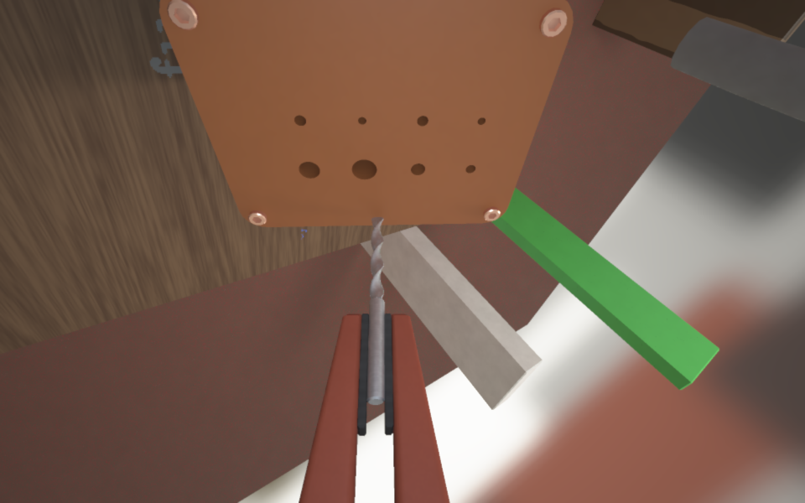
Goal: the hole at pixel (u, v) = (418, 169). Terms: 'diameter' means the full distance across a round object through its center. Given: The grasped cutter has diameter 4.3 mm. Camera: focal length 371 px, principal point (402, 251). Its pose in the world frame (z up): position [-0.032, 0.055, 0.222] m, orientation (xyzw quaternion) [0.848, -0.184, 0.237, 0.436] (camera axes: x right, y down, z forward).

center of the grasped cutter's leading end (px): (377, 218)
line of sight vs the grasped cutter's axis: 42°
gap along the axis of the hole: 1.8 mm
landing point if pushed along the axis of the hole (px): (377, 215)
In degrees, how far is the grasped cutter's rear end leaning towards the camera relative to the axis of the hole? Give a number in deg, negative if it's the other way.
4
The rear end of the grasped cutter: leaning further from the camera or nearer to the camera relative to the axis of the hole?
nearer
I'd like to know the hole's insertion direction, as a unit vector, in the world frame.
[0.50, -0.09, -0.86]
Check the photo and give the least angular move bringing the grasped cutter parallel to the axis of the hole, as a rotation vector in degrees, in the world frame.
[4, 1, 2]
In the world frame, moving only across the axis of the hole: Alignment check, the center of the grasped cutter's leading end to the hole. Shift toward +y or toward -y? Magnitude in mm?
+y, 17.6 mm
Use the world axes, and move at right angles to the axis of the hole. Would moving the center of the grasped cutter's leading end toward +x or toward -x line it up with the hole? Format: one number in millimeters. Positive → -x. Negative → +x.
-14.5
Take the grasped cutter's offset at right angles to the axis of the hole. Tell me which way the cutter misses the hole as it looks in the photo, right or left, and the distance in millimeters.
Left, 14.7 millimeters
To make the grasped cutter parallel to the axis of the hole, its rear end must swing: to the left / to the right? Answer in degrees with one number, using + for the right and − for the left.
1
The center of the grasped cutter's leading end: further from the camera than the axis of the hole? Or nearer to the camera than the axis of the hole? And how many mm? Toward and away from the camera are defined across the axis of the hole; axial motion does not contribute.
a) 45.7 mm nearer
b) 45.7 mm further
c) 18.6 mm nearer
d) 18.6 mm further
d
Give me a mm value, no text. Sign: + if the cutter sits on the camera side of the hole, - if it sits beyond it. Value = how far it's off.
-18.6
